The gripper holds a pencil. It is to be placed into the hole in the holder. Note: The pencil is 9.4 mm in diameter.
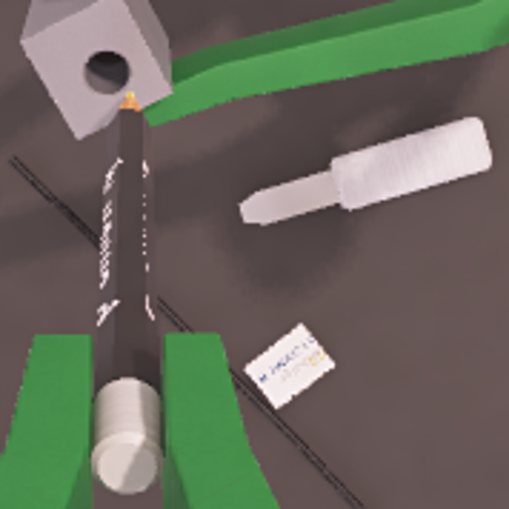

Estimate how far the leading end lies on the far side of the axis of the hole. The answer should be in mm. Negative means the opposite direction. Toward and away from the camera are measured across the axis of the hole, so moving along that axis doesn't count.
3
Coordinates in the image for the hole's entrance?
(107, 73)
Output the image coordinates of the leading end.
(130, 93)
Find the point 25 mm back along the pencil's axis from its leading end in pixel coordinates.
(129, 131)
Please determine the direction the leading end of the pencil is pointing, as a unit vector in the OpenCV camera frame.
[-0.05, -0.44, 0.90]
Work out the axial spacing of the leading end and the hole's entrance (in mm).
4
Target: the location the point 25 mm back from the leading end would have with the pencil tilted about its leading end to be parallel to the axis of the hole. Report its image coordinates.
(129, 131)
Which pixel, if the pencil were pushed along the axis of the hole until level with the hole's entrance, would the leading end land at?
(130, 88)
